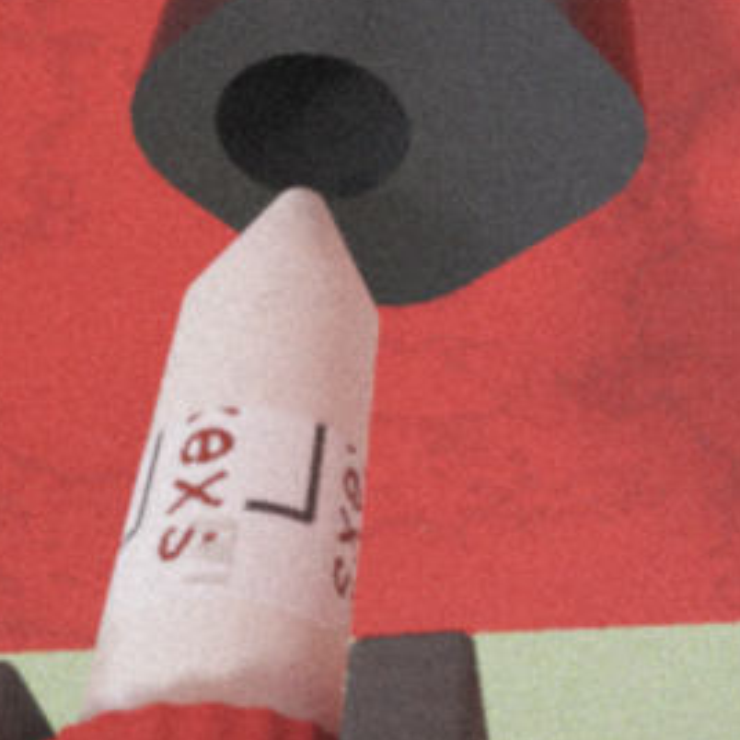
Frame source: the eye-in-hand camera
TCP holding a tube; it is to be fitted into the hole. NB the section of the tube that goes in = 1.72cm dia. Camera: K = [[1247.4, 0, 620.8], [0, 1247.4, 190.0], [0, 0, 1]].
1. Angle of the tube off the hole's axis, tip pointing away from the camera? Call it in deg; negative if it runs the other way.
0.0
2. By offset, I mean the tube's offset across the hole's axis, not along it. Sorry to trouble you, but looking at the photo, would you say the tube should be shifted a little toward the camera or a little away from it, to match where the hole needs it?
toward
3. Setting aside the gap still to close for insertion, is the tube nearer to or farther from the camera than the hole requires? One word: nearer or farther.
farther
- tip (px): x=301, y=204
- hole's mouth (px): x=314, y=130
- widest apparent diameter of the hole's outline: 197 px
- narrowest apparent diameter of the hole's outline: 146 px
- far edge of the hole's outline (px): x=302, y=198
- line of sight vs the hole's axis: 40.4°
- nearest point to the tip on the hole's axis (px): x=305, y=181
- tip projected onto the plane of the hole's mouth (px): x=310, y=153
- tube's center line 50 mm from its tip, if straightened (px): x=218, y=693
